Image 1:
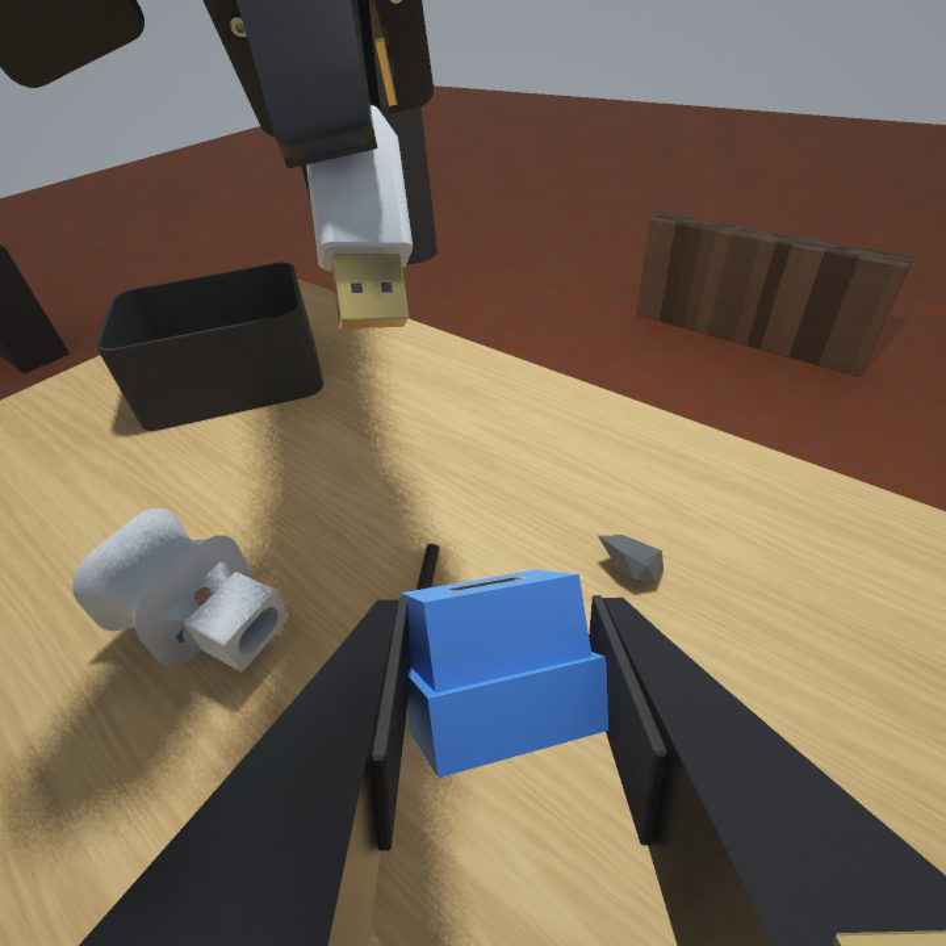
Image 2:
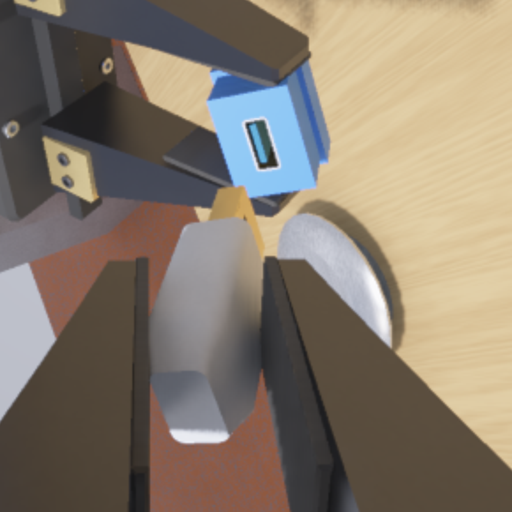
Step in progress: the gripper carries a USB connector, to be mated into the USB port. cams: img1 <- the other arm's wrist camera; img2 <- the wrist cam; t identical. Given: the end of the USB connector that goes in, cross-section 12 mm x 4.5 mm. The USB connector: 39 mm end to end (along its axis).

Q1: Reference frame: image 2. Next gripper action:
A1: Move the USB connector 14 mm away from the camera. Then push it straight in.
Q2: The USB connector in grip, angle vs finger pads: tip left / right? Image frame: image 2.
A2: Right
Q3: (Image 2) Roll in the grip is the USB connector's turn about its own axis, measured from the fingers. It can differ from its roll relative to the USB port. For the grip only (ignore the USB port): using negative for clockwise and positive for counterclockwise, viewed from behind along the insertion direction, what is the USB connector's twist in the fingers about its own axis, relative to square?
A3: 19°
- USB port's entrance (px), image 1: (486, 583)
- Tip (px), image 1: (374, 323)
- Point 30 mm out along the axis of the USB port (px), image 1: (461, 408)
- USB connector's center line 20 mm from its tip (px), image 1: (360, 217)
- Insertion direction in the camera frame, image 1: [0.14, 0.99, -0.08]
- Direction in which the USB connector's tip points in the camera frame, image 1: [0.14, 0.99, -0.08]
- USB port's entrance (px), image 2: (261, 144)
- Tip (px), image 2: (242, 217)
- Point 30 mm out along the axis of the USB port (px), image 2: (240, 221)
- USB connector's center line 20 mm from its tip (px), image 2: (219, 299)
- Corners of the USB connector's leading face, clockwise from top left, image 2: (217, 188), (245, 183), (265, 247), (239, 250)
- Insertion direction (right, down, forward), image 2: [0.25, -0.44, 0.86]
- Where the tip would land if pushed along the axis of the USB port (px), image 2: (277, 91)
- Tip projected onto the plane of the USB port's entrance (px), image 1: (409, 592)
